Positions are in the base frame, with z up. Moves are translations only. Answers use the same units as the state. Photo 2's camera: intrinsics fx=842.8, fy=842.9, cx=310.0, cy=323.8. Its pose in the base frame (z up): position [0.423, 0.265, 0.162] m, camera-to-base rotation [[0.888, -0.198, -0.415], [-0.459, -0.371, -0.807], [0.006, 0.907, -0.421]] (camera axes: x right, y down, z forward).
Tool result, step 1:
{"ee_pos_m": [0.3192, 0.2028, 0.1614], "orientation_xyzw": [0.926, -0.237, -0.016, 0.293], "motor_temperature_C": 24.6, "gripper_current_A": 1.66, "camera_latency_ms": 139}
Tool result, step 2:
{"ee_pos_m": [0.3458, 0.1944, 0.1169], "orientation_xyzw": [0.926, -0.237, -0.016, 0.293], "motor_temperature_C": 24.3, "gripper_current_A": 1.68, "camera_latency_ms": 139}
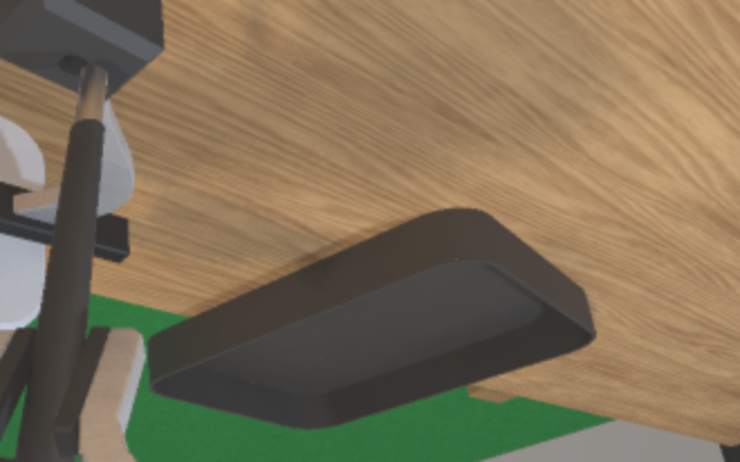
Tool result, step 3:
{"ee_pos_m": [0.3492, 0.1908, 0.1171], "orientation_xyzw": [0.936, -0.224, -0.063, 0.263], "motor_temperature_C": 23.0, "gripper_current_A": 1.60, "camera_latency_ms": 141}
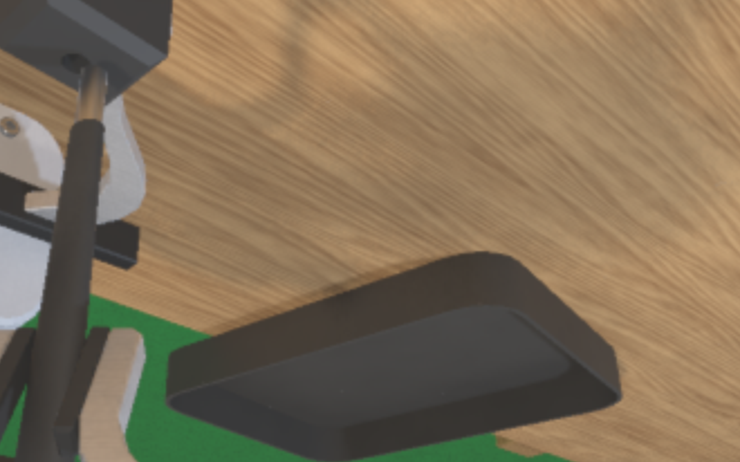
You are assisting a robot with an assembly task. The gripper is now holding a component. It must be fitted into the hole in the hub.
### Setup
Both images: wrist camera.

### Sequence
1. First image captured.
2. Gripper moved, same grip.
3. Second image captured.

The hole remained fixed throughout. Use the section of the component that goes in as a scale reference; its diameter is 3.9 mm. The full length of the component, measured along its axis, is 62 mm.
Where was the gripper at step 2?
[0.3458, 0.1944, 0.1169]

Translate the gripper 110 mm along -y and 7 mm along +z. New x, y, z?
[0.3492, 0.0808, 0.1241]
